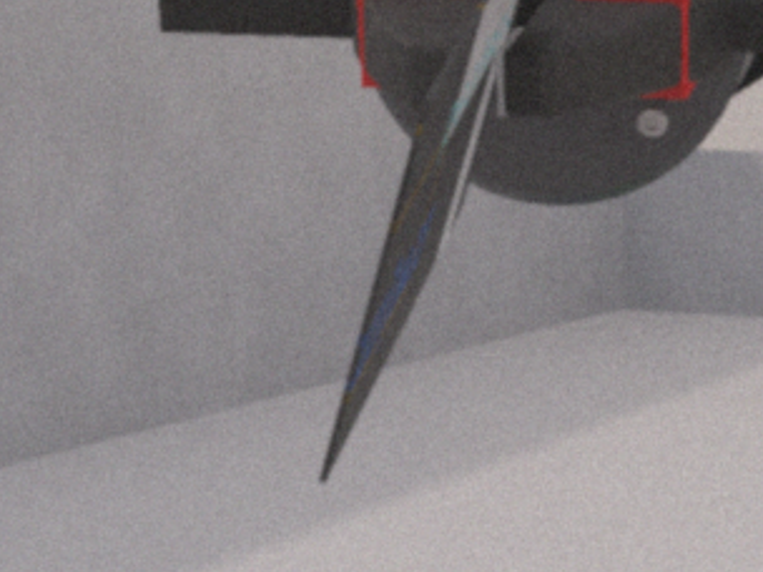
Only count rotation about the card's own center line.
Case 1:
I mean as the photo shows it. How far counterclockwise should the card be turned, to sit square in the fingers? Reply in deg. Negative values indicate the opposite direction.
18

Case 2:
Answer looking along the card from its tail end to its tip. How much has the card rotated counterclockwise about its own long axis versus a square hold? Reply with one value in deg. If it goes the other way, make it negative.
18

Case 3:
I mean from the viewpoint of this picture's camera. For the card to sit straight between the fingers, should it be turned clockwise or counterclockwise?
Counterclockwise

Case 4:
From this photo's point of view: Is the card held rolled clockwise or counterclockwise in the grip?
Clockwise
